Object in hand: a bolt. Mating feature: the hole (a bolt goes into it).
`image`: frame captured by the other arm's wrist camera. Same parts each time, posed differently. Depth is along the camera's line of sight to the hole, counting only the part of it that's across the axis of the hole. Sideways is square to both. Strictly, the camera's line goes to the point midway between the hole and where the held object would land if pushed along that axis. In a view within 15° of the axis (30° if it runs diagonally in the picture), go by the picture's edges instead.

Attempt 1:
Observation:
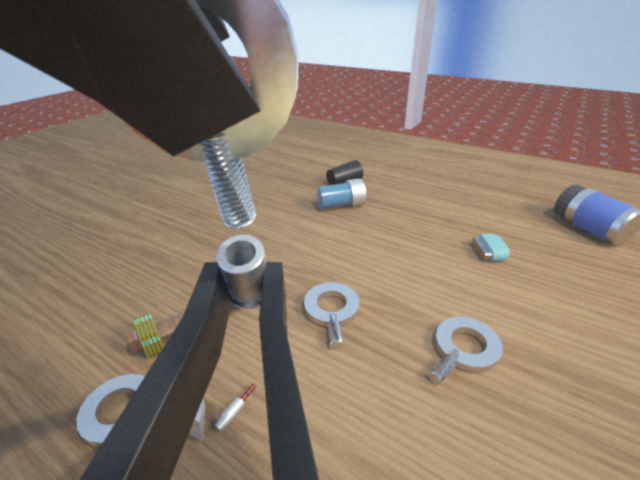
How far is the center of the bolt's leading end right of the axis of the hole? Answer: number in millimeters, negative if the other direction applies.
3

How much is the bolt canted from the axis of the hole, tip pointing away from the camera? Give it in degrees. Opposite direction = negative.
-13

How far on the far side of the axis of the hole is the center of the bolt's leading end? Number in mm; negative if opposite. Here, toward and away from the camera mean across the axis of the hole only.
-1

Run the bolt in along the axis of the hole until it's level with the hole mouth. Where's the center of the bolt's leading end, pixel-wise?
(249, 252)

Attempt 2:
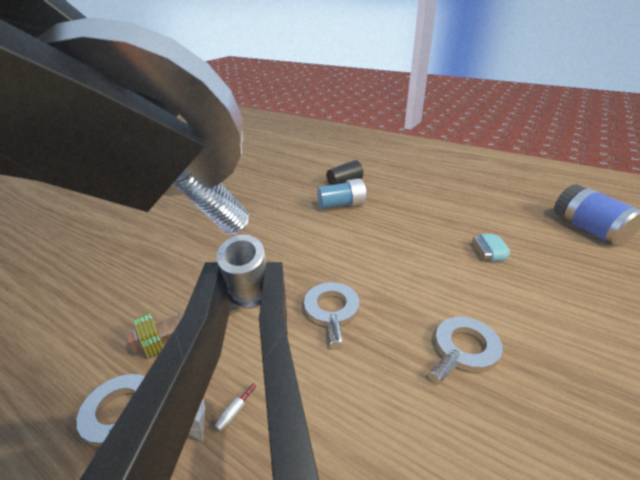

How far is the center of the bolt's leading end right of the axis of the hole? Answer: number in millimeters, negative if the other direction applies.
1

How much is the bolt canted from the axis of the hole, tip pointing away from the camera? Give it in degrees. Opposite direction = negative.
1

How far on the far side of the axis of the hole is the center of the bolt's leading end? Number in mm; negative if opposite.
5

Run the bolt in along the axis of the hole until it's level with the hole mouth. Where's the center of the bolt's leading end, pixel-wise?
(241, 240)
